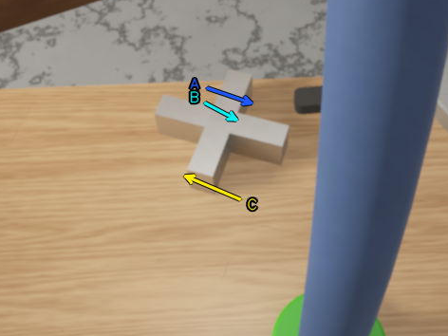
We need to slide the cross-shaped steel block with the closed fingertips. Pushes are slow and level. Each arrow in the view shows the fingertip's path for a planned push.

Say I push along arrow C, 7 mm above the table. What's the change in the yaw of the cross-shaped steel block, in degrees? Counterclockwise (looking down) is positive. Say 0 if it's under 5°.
-34
